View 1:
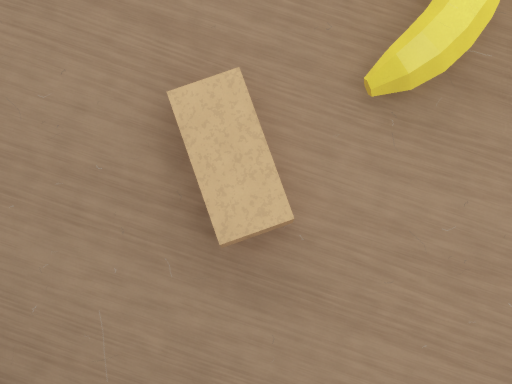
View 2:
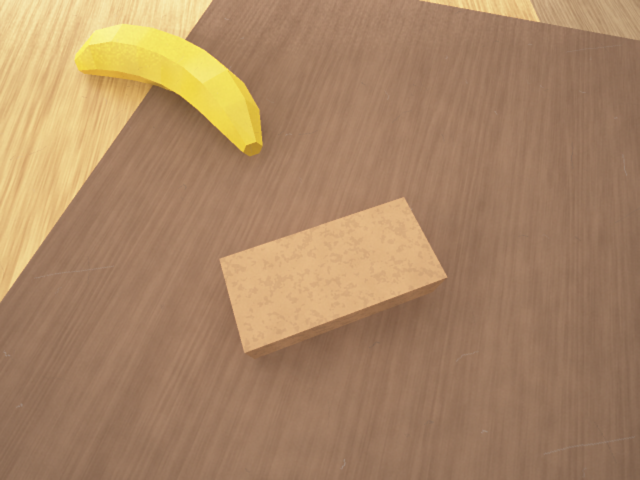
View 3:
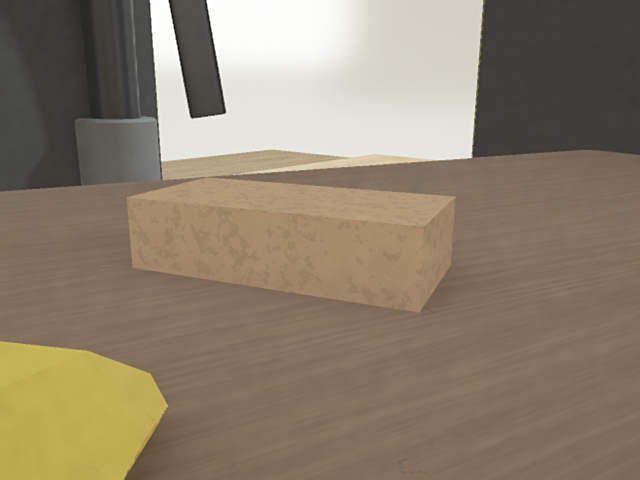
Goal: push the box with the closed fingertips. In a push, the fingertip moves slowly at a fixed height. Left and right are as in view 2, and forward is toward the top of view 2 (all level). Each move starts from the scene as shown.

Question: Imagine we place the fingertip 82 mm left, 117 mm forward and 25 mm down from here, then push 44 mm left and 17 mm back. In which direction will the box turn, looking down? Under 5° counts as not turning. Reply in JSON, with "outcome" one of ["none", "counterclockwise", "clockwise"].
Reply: {"outcome": "none"}

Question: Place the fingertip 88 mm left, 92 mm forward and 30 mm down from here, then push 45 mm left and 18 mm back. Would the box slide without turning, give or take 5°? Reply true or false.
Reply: false

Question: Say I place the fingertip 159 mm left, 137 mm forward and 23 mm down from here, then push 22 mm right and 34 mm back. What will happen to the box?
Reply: It slides, and turns clockwise by about 25° (seen from above).

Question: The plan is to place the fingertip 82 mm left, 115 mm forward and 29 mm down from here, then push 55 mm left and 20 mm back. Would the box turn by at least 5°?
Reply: No.

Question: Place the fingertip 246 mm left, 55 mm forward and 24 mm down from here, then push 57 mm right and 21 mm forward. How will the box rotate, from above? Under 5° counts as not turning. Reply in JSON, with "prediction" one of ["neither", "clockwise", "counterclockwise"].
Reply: {"prediction": "neither"}
